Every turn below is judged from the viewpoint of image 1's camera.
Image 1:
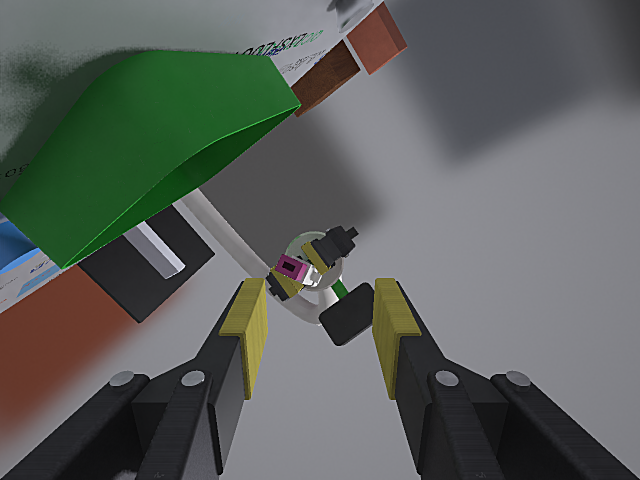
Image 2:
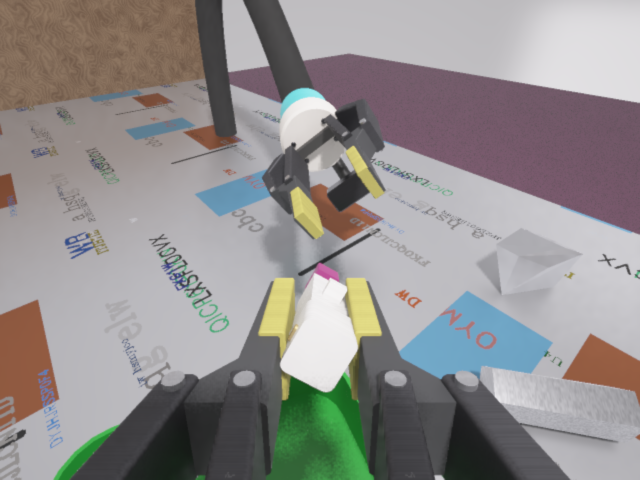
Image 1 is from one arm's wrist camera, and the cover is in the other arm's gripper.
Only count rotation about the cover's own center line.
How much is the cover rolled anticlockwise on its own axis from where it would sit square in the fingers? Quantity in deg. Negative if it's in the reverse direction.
29
